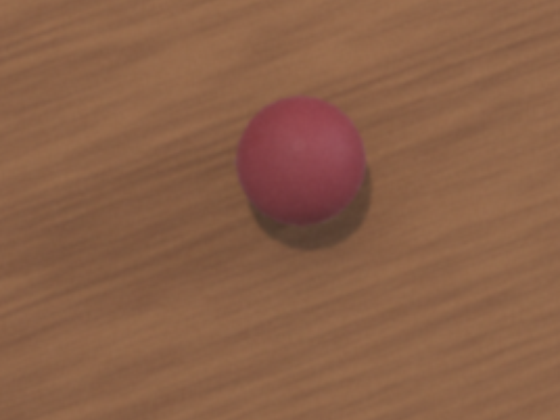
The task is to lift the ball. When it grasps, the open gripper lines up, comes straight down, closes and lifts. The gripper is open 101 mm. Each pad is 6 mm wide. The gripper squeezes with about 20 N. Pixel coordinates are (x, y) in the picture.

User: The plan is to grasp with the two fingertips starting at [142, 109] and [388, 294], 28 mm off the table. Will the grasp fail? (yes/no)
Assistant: yes
